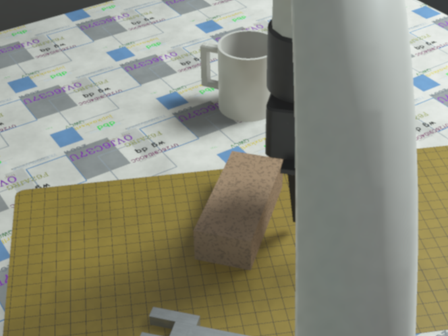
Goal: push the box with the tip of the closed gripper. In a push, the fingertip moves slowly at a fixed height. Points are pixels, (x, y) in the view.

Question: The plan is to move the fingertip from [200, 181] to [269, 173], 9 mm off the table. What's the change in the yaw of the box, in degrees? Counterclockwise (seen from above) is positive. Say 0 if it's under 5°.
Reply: -27
